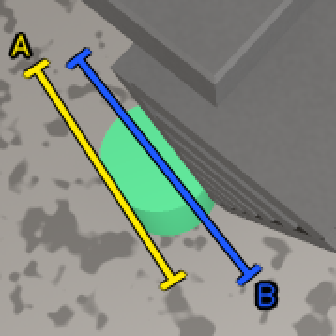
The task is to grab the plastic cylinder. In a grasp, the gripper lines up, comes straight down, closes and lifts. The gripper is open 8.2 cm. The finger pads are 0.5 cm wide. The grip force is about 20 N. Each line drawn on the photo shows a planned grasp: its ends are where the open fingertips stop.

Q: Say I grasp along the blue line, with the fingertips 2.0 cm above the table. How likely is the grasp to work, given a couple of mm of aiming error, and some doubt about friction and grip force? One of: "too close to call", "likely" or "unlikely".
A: likely
